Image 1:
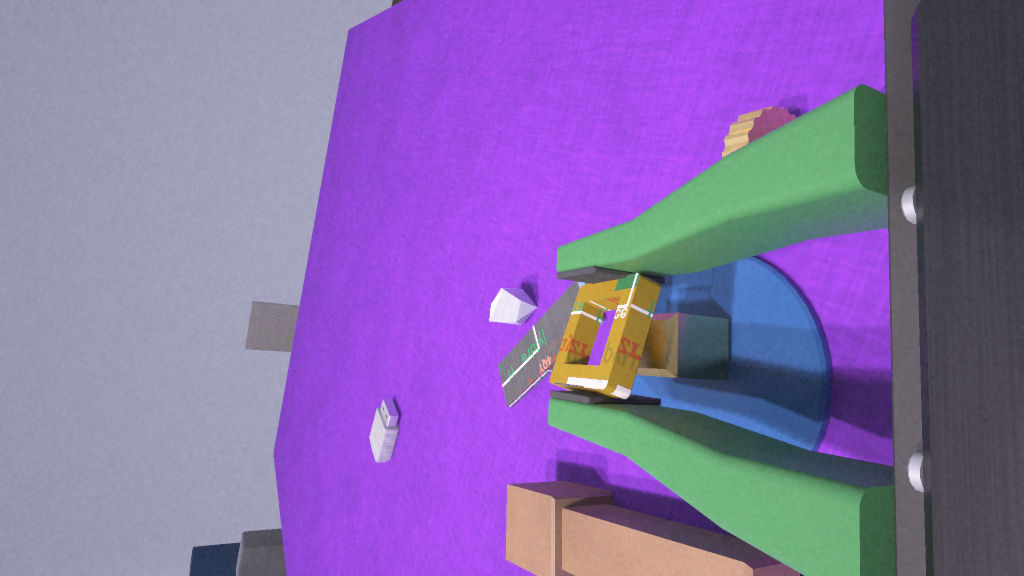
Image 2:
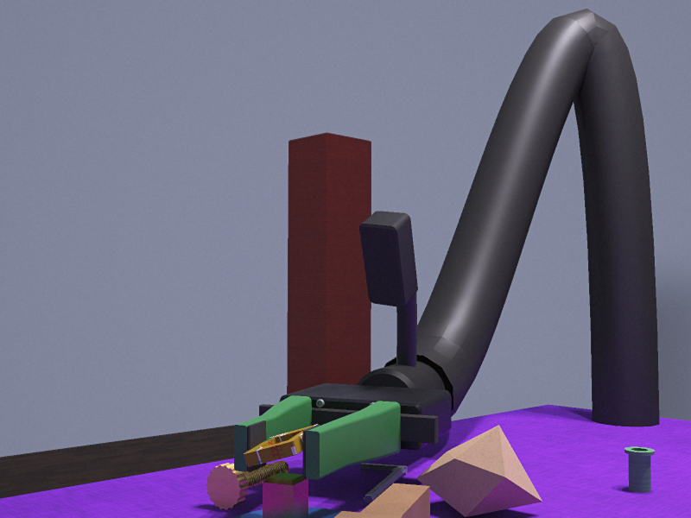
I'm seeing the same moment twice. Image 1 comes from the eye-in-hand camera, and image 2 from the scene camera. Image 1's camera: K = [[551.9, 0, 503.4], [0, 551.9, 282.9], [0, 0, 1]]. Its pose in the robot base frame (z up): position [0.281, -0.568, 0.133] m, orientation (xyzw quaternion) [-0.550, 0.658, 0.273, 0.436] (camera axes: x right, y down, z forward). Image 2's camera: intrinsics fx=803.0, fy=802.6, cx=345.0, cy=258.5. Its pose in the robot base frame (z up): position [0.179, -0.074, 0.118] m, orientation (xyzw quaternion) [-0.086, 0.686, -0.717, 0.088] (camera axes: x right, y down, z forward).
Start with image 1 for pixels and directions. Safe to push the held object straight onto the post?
No. Swing the held object's back end 17° down in the image and 9° toward the camera, pivoting on its leading end. Then push it straight on.
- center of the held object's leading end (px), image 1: (612, 341)
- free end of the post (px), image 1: (648, 344)
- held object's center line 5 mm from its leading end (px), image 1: (597, 333)
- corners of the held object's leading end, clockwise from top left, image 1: (599, 294), (663, 283), (629, 399), (568, 391)
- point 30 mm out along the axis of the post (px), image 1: (556, 335)
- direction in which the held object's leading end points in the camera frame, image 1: [0.87, 0.40, 0.29]
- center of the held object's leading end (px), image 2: (285, 451)
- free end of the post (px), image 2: (285, 476)
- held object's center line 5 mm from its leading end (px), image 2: (282, 442)
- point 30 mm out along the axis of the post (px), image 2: (286, 415)
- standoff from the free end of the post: 12 mm
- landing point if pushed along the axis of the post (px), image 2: (285, 476)
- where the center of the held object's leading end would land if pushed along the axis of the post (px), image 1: (647, 344)
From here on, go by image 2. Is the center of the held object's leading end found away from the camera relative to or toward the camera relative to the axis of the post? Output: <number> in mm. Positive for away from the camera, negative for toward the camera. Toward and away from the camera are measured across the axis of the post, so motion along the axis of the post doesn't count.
0
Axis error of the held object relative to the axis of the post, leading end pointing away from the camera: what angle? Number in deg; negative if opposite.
-2
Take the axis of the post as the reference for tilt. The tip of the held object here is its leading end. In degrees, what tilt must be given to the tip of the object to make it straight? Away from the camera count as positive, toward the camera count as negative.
+2°
